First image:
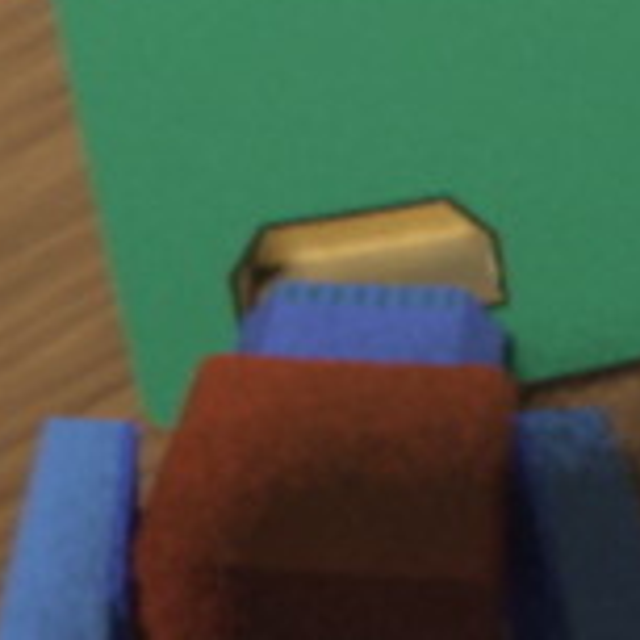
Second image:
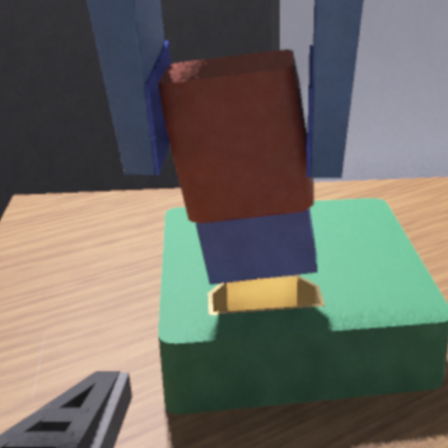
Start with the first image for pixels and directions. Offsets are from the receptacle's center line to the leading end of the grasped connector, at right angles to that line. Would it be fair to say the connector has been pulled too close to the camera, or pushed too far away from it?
pushed
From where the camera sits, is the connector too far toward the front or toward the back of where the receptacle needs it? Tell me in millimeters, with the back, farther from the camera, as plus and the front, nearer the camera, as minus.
+2.2 mm
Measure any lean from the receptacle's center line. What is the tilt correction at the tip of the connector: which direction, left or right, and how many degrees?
Left, 9°
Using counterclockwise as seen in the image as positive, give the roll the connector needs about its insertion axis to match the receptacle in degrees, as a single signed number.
9
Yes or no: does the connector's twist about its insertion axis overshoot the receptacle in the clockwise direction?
Yes
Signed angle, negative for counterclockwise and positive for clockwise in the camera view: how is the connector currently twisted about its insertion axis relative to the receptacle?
9°
